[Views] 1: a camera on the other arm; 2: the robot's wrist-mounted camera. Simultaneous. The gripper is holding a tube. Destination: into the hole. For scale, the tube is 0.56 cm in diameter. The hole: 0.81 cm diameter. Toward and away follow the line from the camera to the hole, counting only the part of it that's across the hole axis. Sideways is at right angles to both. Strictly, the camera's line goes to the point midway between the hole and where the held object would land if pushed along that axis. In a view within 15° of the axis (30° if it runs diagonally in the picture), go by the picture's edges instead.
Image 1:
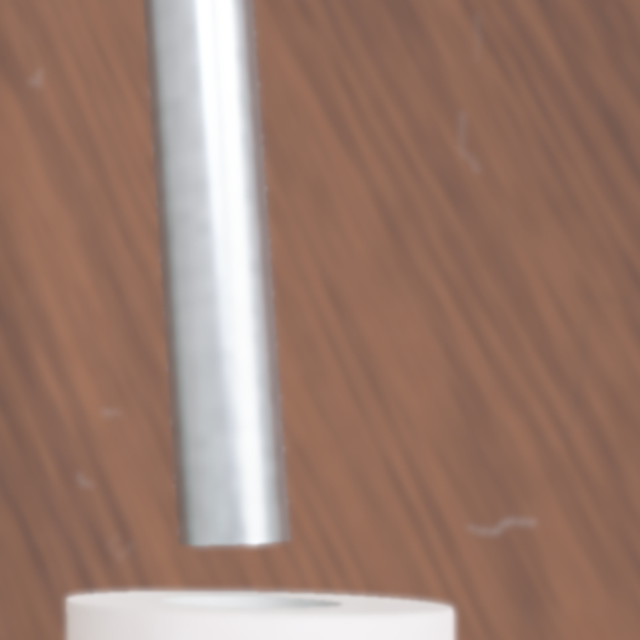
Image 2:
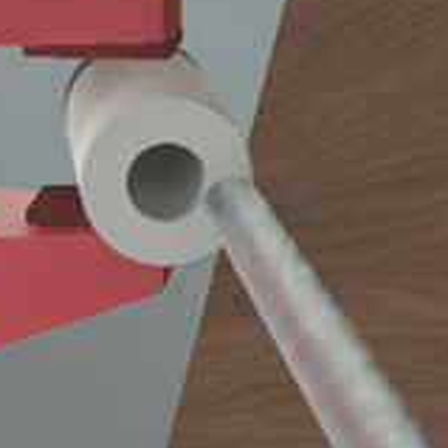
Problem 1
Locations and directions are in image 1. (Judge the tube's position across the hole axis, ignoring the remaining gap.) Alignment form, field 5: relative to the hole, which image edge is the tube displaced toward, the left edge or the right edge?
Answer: Left edge
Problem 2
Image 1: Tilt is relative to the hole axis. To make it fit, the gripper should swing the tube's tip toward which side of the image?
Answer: Left
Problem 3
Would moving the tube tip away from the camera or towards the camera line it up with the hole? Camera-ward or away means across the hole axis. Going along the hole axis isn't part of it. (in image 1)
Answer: towards
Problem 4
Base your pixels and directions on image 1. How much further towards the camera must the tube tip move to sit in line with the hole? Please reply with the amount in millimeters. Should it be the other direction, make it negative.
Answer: 6
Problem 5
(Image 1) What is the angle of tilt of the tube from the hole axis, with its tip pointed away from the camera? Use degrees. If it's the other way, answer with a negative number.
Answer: 1
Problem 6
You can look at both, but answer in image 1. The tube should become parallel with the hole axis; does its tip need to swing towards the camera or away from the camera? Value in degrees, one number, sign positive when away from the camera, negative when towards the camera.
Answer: -1
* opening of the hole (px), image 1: (250, 601)
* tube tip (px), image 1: (233, 542)
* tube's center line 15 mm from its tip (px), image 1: (214, 260)
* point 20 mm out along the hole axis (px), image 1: (243, 189)
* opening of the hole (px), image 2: (166, 182)
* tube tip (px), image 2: (232, 203)
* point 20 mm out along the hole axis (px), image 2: (188, 236)
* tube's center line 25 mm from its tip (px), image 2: (268, 261)
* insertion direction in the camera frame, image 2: [-0.02, -0.16, 0.99]
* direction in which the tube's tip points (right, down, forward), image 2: [-0.02, -0.10, 0.99]
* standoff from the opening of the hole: 3 mm
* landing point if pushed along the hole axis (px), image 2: (228, 196)
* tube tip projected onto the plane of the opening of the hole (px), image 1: (234, 593)
